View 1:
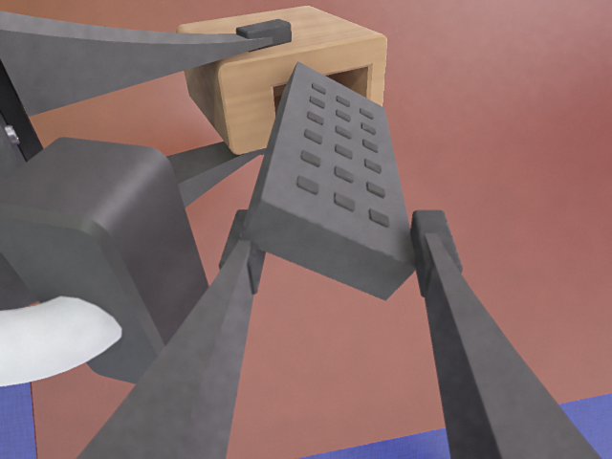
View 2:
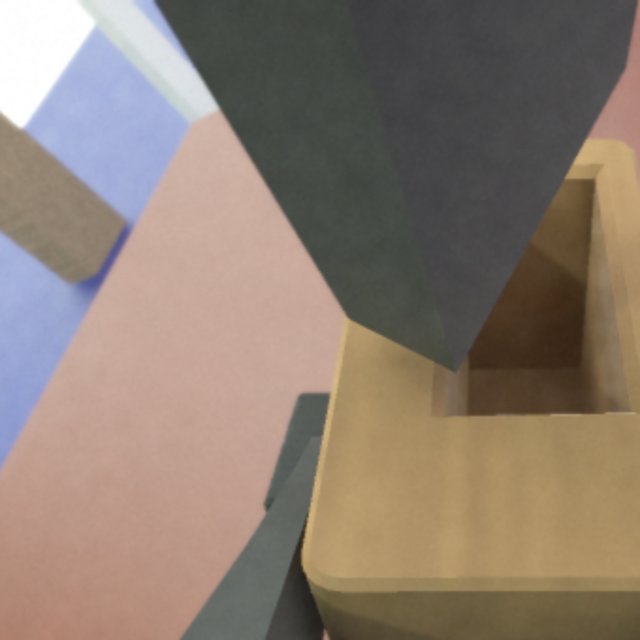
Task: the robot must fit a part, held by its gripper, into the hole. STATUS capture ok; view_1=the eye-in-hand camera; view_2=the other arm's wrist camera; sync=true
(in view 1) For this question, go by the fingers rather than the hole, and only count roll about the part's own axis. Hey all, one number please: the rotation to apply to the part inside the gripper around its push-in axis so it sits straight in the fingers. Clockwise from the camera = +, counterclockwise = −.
-29°
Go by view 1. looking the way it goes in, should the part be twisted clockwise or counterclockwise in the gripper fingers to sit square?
counterclockwise
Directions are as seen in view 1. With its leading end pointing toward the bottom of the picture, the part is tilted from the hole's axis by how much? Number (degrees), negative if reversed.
-18
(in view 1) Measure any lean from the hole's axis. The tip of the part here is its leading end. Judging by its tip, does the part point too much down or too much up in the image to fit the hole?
up
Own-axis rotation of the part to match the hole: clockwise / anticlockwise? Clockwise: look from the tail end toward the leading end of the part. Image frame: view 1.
Anticlockwise
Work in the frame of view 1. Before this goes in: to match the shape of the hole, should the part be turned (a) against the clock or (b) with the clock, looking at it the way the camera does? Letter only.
a
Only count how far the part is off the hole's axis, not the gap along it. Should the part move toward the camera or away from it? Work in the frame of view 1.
away
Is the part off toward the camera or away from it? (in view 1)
toward
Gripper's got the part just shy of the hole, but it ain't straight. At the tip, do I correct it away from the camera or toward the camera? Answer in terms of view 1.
Toward
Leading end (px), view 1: [334, 99]
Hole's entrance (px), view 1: [324, 99]
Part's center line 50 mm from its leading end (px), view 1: [332, 164]
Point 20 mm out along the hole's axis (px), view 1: [350, 117]
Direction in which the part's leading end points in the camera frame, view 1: [0.06, -0.62, 0.79]
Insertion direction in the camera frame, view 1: [-0.45, -0.55, 0.71]
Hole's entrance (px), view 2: [531, 271]
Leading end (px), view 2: [489, 193]
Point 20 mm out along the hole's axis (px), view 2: [533, 99]
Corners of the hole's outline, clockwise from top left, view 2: [456, 174], [596, 169], [632, 403], [444, 407]
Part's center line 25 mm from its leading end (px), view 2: [474, 23]
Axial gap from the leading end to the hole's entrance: 11.4 mm
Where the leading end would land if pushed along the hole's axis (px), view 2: [491, 282]
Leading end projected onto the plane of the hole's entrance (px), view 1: [320, 89]
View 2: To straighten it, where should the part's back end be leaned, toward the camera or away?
It should be leaned away from the camera.
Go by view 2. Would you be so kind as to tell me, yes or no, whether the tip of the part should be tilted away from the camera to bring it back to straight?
No
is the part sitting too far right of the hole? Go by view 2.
no
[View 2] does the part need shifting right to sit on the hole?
yes
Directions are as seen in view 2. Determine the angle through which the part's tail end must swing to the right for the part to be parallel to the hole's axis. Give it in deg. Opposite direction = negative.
1
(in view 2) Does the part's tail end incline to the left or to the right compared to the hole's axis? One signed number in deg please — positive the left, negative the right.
1
